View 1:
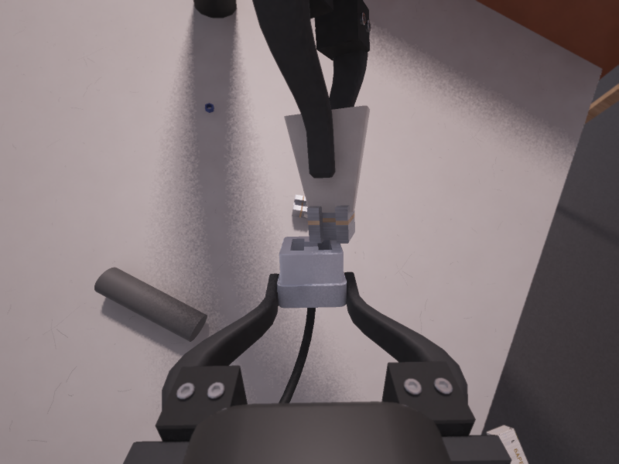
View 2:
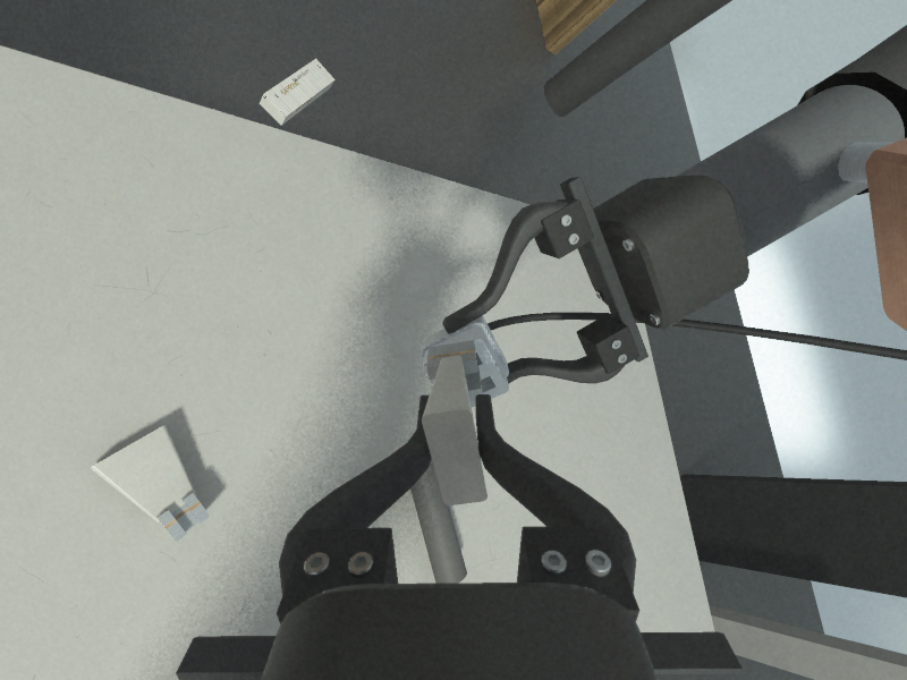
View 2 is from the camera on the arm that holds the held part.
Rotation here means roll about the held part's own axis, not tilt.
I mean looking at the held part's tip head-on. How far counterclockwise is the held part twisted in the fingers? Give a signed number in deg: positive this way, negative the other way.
-9.6

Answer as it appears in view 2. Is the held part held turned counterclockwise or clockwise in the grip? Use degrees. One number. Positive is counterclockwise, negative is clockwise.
+9.6
